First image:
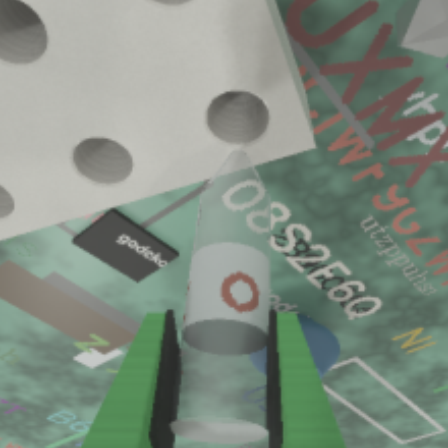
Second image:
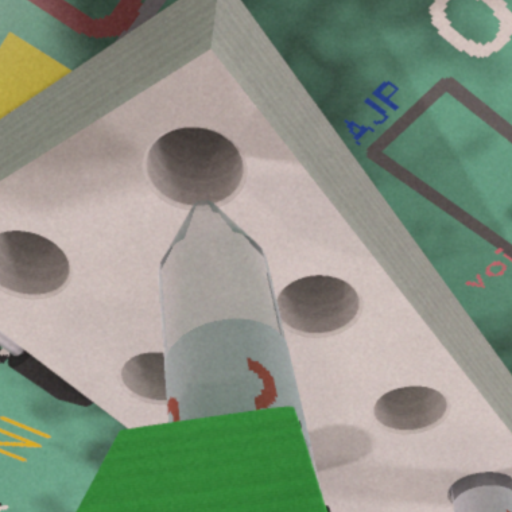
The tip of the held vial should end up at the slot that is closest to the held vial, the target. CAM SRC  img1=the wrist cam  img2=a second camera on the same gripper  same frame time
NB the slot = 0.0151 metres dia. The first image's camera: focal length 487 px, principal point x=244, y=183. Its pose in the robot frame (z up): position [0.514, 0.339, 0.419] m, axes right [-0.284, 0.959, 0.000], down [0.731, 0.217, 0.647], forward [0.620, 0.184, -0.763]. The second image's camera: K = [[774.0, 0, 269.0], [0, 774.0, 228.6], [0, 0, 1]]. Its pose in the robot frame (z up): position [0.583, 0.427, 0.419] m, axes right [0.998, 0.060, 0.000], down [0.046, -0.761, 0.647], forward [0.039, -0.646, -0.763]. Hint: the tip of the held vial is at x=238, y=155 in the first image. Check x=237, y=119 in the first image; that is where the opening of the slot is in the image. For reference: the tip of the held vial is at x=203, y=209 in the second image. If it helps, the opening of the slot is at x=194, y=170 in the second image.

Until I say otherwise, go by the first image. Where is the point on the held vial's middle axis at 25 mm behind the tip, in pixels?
x=231, y=249

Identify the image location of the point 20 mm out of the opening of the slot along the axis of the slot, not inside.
x=236, y=172

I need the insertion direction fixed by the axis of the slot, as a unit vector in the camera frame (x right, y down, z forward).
[0.00, -0.65, 0.76]

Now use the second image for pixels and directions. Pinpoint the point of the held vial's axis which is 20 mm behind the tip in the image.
x=219, y=310

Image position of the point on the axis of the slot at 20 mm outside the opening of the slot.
x=184, y=256

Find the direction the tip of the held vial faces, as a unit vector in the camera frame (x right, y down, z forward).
[-0.16, -0.65, 0.75]

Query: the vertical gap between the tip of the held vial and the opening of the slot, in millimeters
11

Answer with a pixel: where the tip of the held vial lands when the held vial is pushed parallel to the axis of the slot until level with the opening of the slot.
x=208, y=165

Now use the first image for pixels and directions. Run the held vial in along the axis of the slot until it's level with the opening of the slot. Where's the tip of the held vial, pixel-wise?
x=239, y=127

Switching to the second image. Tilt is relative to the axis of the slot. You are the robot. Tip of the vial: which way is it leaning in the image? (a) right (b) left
b

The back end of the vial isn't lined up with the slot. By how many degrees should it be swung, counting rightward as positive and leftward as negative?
-9°

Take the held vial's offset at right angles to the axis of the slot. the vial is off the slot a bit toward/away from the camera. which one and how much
toward, 1 mm

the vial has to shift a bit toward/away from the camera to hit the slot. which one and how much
away, 1 mm

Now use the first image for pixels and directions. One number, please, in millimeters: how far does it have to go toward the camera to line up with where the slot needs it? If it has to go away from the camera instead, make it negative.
+2 mm
